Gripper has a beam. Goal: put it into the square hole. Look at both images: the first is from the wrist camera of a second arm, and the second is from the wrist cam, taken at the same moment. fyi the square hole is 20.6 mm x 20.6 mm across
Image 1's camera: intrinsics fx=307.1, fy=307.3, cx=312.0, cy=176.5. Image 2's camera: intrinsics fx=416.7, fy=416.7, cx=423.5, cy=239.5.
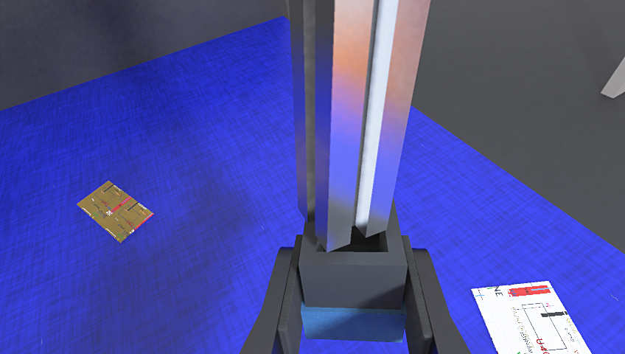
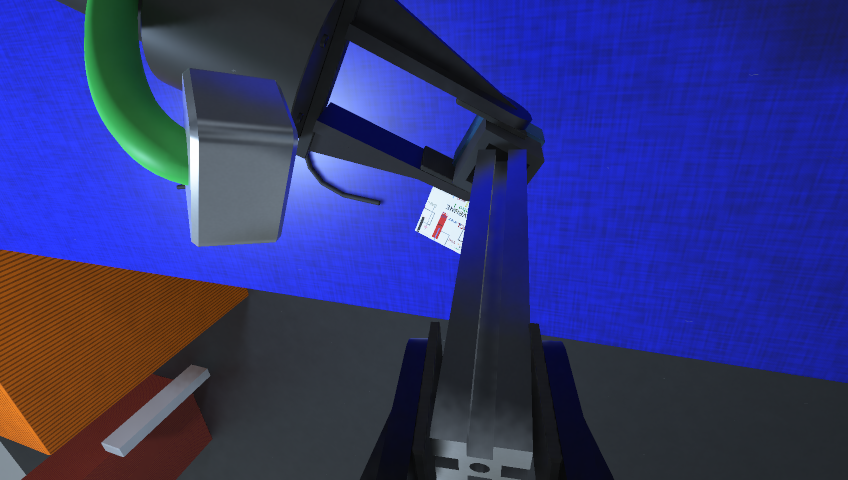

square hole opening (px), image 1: (350, 226)
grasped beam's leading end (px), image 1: (340, 218)
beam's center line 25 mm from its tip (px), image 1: (345, 148)
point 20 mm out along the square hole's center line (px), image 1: (350, 173)
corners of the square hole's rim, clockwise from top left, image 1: (320, 204), (381, 204), (388, 252), (315, 251)
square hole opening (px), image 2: (497, 172)
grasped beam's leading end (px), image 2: (501, 170)
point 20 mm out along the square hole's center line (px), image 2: (497, 194)
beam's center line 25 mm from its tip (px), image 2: (498, 201)
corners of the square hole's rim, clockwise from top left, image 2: (489, 142), (529, 165), (504, 200), (465, 180)
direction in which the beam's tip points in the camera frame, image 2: [0.18, -0.62, 0.76]
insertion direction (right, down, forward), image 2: [0.14, -0.57, 0.81]
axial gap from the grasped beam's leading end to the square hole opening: 3 mm
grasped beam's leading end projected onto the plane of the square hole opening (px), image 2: (501, 167)
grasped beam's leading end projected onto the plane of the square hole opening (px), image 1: (340, 225)
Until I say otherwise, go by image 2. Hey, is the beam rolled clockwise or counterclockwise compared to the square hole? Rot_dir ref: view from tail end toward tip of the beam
counterclockwise
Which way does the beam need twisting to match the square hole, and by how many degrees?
Clockwise, 30°
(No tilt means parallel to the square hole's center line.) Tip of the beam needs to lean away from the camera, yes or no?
Yes
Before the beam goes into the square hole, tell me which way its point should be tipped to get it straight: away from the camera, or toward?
Away
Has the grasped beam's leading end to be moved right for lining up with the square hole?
no
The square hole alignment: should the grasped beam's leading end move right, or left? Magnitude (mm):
2 mm left
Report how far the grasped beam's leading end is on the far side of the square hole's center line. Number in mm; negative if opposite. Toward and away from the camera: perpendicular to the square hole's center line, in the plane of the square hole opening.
-3
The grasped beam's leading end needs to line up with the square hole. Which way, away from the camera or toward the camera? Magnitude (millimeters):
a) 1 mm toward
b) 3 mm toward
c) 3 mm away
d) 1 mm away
c
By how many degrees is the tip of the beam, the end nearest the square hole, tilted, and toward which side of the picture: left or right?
2° to the right
